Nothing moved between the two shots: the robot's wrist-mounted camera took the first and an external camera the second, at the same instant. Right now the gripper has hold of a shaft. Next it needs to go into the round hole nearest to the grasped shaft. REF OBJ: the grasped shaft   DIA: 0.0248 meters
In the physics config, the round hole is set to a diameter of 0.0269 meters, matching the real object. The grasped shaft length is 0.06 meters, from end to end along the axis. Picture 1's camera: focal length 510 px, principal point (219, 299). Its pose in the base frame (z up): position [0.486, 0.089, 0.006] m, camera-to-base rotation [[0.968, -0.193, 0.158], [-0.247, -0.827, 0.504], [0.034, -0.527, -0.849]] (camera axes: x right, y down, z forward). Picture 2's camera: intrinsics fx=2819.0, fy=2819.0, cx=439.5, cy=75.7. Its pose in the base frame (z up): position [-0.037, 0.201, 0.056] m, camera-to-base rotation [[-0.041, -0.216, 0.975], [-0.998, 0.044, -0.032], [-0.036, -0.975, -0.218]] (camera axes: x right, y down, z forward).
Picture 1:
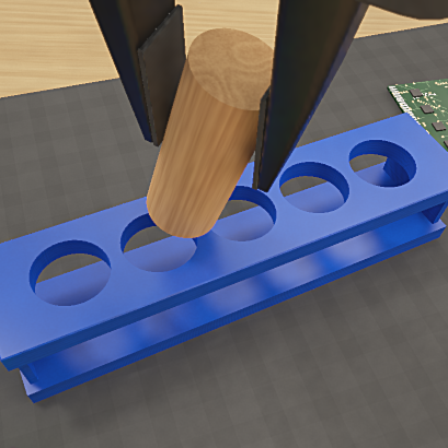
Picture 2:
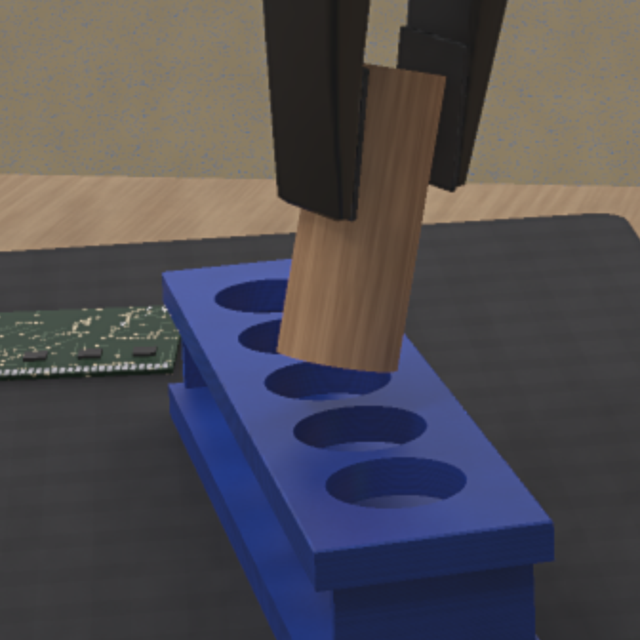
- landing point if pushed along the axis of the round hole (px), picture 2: (339, 412)

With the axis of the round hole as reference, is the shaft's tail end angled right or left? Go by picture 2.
right

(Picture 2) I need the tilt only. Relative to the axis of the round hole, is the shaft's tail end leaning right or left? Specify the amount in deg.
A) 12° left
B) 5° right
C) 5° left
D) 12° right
D

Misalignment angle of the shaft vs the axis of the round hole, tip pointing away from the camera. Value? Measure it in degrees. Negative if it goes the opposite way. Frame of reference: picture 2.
-12
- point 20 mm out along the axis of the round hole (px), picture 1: (154, 201)

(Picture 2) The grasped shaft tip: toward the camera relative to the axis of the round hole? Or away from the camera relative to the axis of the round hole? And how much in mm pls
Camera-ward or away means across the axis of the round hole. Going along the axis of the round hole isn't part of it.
away, 9.7 mm

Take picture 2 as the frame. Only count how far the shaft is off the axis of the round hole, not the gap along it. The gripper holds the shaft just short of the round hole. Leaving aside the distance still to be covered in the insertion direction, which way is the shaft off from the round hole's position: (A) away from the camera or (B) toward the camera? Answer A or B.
A
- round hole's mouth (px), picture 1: (159, 240)
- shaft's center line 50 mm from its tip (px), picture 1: (226, 99)
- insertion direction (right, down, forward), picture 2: [0.04, 0.98, 0.22]

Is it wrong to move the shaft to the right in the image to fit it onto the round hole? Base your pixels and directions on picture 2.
No
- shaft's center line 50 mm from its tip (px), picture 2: (377, 116)
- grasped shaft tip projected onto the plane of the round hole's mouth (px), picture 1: (183, 227)
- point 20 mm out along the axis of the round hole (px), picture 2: (355, 332)
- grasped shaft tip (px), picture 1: (182, 205)
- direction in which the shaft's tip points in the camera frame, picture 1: [-0.28, 0.37, 0.88]
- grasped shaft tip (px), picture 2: (337, 360)
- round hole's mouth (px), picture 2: (360, 428)
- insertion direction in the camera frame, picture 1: [-0.03, 0.53, 0.85]
